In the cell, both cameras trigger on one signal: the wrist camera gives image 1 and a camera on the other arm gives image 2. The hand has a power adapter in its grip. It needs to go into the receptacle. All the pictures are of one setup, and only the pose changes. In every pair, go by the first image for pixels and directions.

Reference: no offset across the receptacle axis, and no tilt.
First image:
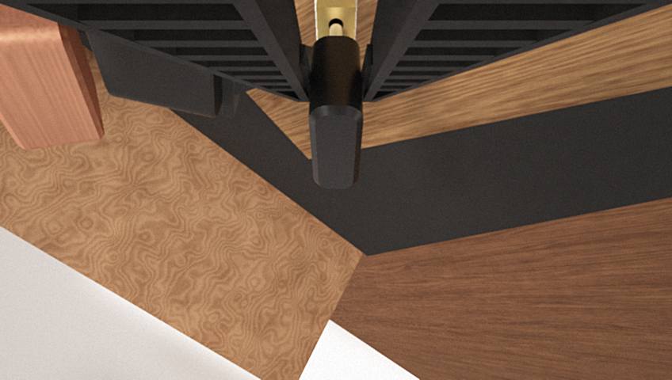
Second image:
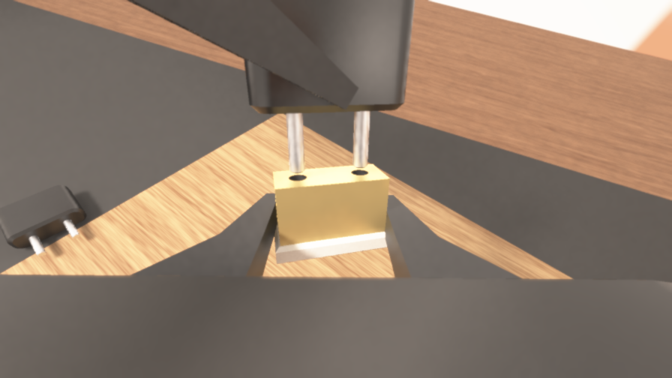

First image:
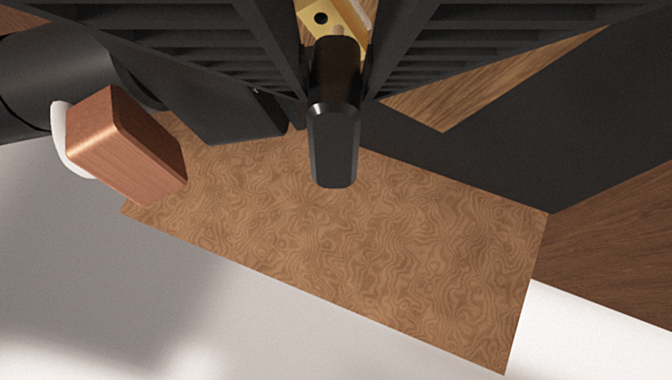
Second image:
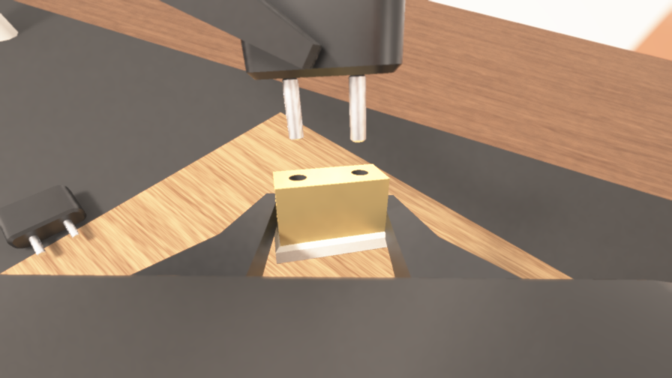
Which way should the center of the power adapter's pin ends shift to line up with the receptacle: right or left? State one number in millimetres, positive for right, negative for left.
-1.5

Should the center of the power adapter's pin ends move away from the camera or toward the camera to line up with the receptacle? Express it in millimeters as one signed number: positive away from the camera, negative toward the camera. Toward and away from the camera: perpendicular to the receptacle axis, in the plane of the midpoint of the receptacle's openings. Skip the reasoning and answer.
1.5

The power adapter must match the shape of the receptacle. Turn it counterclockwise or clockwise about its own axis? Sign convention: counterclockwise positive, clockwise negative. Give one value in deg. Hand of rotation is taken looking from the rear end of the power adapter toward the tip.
32

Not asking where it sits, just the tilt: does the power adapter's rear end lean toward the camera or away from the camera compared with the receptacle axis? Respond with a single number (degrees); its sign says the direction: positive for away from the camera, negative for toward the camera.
-3

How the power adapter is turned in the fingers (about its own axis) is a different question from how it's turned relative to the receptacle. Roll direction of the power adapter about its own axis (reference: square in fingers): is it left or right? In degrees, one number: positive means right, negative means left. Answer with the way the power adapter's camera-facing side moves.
0

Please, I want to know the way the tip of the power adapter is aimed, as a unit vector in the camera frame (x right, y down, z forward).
[0.03, -0.84, 0.55]

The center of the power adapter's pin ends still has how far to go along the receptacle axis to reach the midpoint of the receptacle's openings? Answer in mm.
10.3 mm
